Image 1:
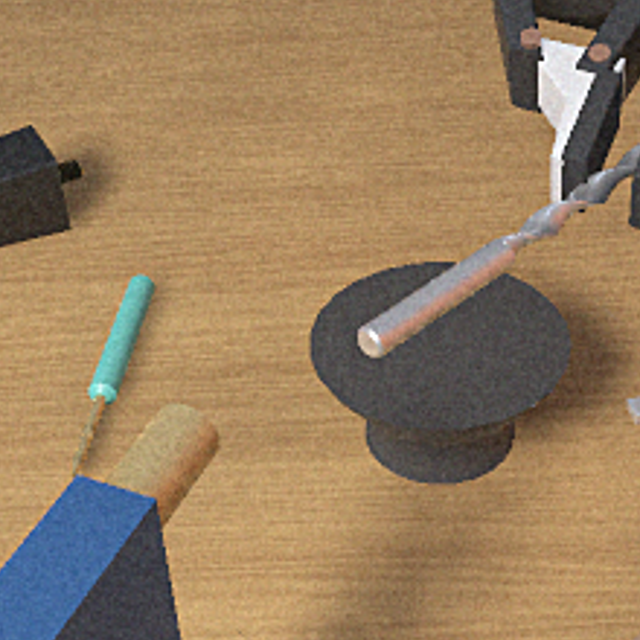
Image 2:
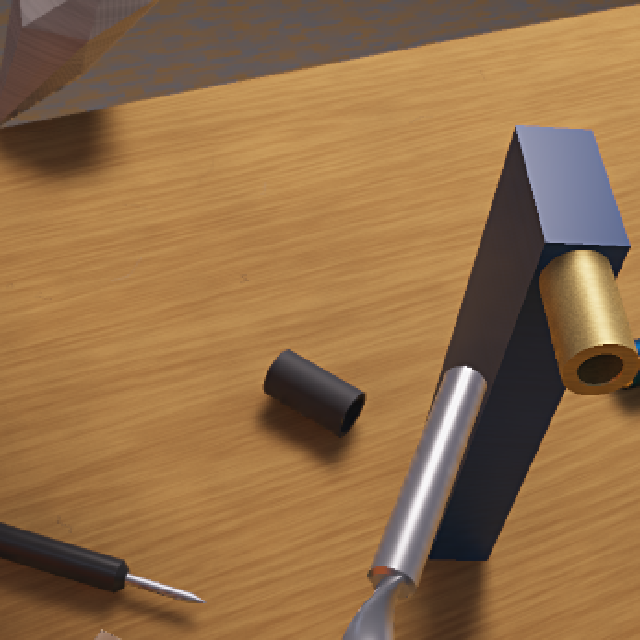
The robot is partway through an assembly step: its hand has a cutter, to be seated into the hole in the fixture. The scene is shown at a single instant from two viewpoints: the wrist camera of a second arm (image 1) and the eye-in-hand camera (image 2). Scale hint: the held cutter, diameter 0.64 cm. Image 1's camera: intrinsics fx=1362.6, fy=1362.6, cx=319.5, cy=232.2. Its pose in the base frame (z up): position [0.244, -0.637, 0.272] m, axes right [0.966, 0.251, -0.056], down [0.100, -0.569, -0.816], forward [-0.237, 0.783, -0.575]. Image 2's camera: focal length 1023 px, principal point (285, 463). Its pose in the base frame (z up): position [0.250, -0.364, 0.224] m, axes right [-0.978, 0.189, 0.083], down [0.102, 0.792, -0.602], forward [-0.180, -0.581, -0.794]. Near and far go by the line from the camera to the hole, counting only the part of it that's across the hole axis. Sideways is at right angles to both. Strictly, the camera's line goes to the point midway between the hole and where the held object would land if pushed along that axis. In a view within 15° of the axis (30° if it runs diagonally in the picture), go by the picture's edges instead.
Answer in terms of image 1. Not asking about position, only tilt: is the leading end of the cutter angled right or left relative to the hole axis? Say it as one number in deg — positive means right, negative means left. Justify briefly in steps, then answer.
Leading end at (367, 344)
50 mm back along its center line: (544, 225)
If it were straight, that would be at (462, 198)
The difference has a component of 80.1 px right
At about 4.95 px/mm, that's 80.1 / 4.95 = 16.2 mm
Its rear end leans asin(16.2 / 50) = 19° that way, so its leading end points left
Answer: -19
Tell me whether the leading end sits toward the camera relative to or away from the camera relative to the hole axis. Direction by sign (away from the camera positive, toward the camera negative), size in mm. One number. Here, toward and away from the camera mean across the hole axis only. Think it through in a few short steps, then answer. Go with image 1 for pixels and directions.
Image 1: leading end at (367, 344), hole at (188, 430)
Image 2: leading end at (466, 379), hole at (600, 370)
Let g be the gap along the axis, d the offset away from image 1's camera, and s the offset to the right in image 1
s ≈ 17.7 mm
In image 1 it looks 31.3 mm out along the axis: 0.8 g - 0.6 d + 0.03 s = 31.3
In image 2 it looks -3.9 mm out along the axis: 0.77 g + 0.64 d + 0.02 s = -3.9
Solving: g = 17.6 mm, d = -27.8 mm
Answer: -27.8
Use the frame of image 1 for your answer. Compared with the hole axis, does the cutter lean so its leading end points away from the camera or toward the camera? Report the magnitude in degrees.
11° away
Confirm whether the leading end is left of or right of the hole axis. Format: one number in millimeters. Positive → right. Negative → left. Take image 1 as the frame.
17.7
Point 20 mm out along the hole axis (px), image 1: (238, 364)
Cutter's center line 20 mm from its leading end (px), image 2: (428, 480)
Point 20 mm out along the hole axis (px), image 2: (626, 463)
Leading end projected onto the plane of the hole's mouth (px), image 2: (452, 295)
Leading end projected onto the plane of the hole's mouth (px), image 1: (327, 407)
